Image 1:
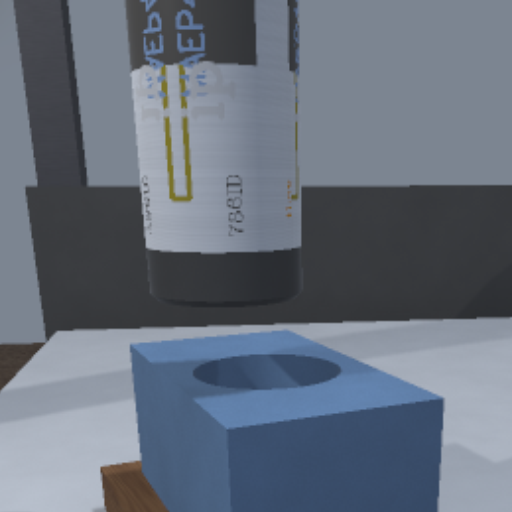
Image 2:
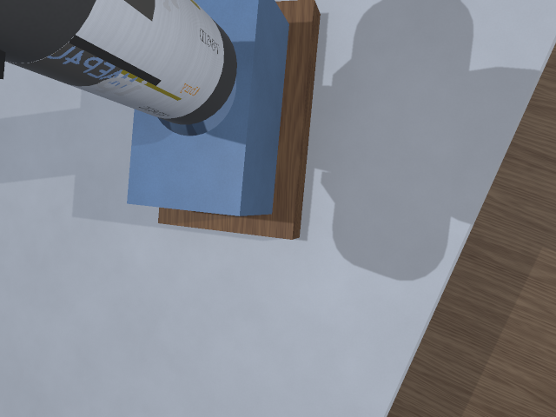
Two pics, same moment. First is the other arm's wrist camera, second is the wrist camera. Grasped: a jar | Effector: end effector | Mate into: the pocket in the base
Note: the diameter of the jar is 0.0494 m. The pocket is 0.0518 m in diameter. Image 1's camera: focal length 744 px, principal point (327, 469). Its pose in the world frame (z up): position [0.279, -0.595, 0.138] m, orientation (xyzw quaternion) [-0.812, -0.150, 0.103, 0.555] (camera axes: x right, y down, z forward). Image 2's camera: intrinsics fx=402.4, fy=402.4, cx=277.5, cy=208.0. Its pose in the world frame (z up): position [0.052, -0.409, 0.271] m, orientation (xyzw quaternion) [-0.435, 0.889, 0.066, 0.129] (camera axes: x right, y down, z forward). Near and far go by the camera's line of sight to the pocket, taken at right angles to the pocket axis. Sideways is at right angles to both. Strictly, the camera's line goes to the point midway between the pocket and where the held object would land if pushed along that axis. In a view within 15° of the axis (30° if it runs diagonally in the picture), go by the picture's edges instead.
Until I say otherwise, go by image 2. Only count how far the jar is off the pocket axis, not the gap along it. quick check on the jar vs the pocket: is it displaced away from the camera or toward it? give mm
toward the camera, 11.9 mm

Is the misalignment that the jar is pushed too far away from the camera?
No
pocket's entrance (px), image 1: (267, 370)
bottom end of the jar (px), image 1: (227, 296)
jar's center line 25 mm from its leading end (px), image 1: (223, 216)
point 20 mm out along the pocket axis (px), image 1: (265, 312)
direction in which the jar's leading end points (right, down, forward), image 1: [0.00, 0.93, 0.36]
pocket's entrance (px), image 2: (192, 87)
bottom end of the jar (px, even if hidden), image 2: (189, 72)
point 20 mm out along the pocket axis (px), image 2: (172, 76)
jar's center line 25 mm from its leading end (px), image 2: (159, 53)
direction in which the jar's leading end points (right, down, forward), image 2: [0.29, -0.01, 0.96]
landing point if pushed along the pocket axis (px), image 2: (214, 88)
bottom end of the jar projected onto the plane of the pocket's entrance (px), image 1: (231, 374)
